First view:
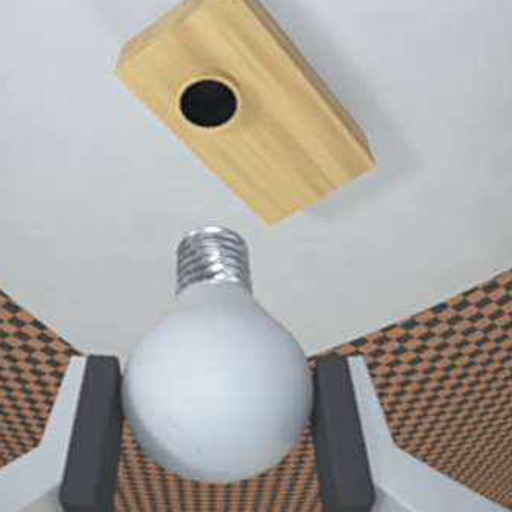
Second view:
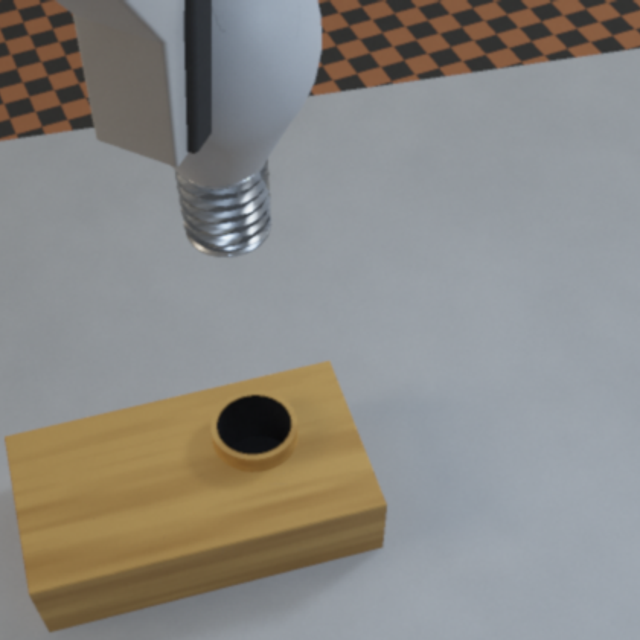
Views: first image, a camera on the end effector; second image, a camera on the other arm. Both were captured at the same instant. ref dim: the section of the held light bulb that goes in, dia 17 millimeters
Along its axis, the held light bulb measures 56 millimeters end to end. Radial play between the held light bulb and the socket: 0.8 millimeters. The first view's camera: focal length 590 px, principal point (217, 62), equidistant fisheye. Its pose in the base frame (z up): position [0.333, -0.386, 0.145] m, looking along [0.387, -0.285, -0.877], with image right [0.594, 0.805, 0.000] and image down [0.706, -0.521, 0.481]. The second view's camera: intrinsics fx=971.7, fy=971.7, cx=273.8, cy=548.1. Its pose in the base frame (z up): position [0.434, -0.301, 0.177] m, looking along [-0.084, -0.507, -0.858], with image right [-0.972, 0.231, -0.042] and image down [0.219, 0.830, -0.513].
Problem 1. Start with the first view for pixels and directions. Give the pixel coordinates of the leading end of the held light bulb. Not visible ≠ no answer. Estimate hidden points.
(212, 249)
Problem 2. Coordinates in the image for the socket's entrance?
(208, 104)
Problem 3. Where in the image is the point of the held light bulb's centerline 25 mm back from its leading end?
(215, 337)
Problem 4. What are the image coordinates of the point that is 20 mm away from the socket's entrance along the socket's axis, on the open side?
(207, 142)
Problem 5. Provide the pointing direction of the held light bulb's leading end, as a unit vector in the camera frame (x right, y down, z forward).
[-0.03, -0.48, 0.88]
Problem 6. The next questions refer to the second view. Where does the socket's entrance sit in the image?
(254, 424)
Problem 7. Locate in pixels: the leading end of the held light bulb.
(228, 228)
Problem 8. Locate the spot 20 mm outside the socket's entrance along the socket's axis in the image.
(248, 369)
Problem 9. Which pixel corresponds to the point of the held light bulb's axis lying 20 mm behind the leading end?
(218, 138)
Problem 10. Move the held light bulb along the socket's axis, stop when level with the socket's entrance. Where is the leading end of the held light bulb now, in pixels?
(249, 428)
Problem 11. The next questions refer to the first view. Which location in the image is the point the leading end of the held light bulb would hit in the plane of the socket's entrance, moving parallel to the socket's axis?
(213, 105)
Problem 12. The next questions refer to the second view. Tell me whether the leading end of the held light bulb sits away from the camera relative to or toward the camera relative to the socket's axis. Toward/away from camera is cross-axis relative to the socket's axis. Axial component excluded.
Toward
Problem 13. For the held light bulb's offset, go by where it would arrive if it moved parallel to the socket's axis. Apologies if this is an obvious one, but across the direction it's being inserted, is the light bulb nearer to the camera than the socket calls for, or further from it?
nearer
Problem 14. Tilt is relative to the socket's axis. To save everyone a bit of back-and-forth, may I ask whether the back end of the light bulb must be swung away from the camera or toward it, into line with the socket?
Away
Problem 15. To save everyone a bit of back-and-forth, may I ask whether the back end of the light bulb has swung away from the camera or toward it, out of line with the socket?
Toward
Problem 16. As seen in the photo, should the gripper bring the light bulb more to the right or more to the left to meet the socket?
It should bring it more to the right.
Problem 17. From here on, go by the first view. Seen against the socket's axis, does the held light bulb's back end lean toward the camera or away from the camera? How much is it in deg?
0°
